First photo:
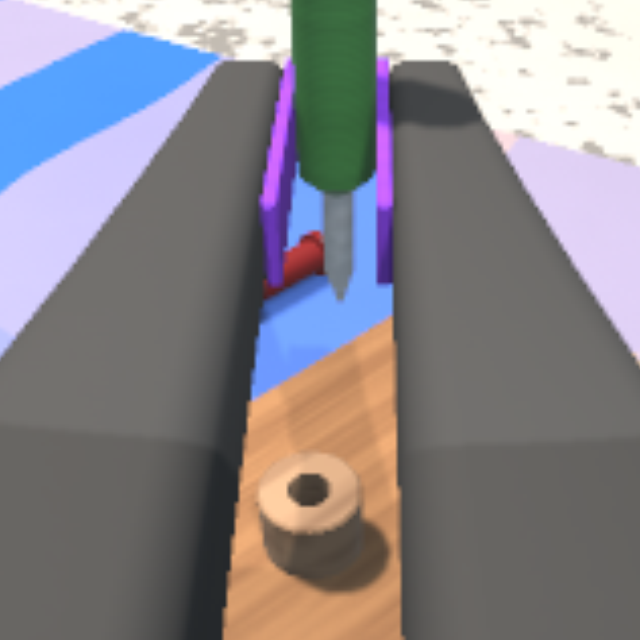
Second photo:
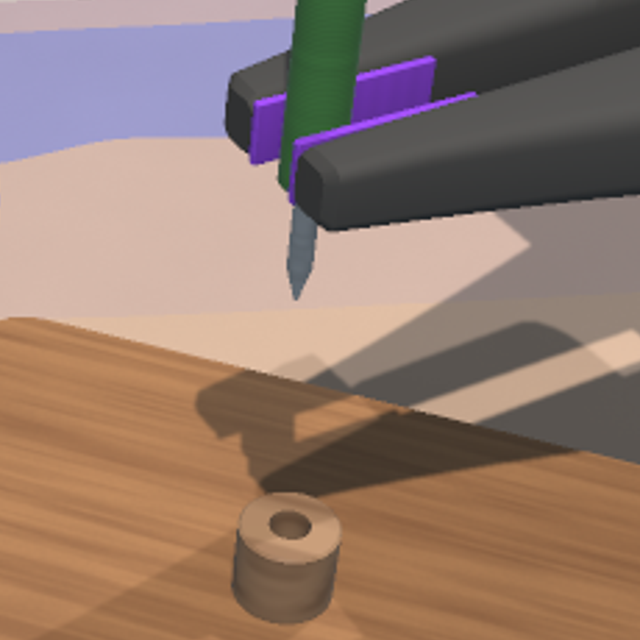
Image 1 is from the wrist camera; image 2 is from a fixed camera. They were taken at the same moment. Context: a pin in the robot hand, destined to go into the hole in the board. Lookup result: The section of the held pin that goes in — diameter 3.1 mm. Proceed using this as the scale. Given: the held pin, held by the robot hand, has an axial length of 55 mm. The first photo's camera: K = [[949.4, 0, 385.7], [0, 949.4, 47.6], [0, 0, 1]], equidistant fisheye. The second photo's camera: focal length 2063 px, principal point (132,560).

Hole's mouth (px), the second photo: (290,525)
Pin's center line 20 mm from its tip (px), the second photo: (313,154)
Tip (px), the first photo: (340,301)
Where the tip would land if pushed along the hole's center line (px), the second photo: (271,502)
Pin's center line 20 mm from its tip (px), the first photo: (336,138)
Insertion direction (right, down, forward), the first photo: [-0.01, 0.90, 0.44]
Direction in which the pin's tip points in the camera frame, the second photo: [-0.04, 0.72, 0.69]
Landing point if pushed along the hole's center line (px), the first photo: (346,490)
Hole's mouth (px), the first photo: (309,489)
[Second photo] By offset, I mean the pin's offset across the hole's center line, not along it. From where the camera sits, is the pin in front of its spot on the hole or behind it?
behind
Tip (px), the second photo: (295,299)
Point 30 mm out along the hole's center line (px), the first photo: (296,318)
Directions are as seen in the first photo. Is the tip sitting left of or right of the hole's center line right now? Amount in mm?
4.7 mm right
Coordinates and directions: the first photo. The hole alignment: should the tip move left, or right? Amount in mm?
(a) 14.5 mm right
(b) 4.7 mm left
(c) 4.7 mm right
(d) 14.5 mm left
b
